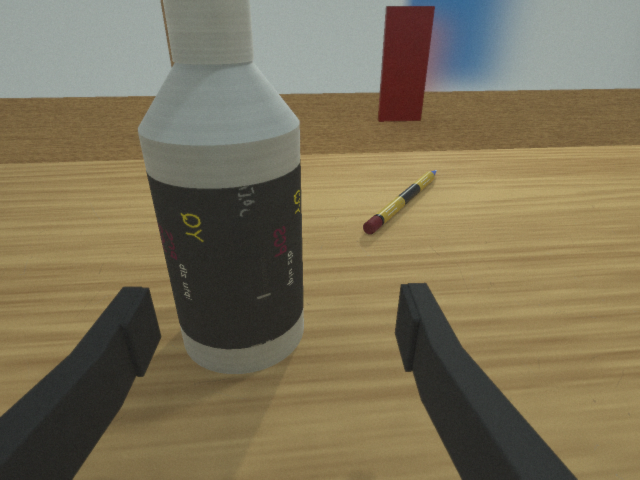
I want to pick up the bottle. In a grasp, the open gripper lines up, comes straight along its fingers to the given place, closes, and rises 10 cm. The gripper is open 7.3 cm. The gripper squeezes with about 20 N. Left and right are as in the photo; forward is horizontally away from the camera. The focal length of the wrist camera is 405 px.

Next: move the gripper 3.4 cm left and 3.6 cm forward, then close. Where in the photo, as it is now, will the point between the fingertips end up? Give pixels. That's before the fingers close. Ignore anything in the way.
(196, 249)

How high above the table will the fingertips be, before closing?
6.1 cm

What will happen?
It slips out as the fingers close.

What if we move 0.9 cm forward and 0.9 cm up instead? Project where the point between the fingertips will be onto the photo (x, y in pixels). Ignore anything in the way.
(278, 268)

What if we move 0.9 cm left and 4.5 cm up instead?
(230, 170)
